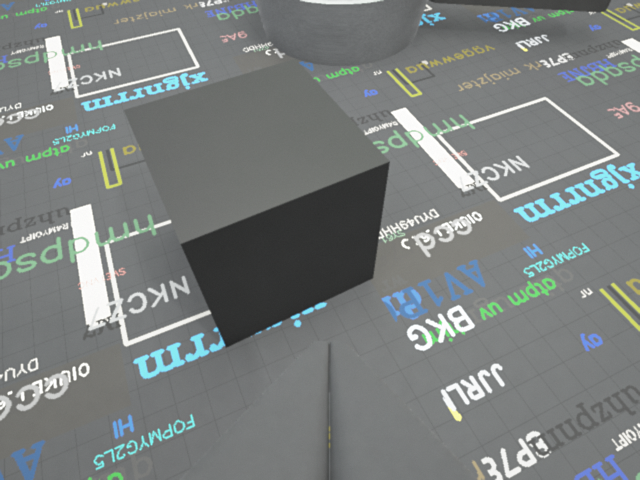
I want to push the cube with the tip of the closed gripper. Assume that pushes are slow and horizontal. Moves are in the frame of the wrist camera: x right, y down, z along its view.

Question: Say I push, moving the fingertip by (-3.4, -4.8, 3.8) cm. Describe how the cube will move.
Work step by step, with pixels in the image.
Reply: The push goes from (329, 359) to (218, 174).
In the image, it goes mostly up.
The center of mass is at (260, 202). Projected to the push's height, it's at (252, 155).
The push's line passes left of the center of mass.
Pushing up, left of the center of mass, turns it clockwise.
Answer: It slides, and turns clockwise by about 25° (seen from above).

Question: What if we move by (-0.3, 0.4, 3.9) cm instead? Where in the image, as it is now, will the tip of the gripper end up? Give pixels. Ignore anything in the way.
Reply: (317, 340)
